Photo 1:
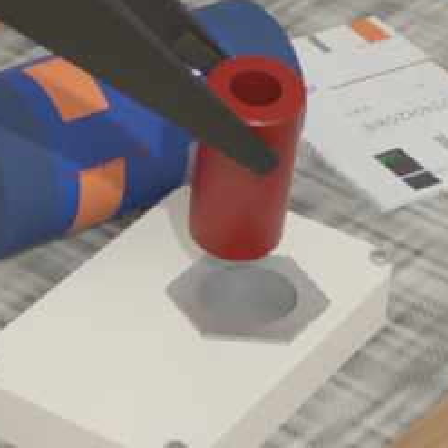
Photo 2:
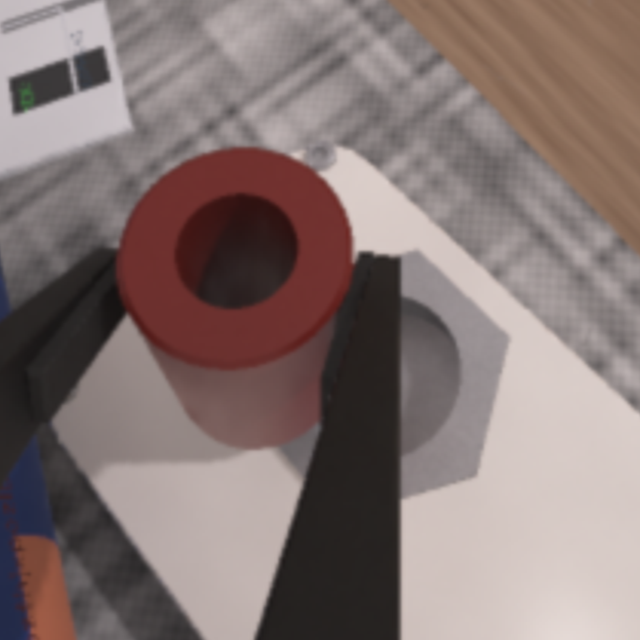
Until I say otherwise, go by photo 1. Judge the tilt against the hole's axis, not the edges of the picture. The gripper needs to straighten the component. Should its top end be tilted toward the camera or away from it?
away
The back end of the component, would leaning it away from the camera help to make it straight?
Yes
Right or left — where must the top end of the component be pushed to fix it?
It must be pushed to the left.
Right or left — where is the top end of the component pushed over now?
It is pushed over to the right.
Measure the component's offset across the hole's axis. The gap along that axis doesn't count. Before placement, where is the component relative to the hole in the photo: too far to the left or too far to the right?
It's too far to the left.
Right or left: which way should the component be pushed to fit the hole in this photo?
It should be pushed to the right.
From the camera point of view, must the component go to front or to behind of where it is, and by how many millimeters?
To front, 16.5 mm
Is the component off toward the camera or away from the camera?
away from the camera
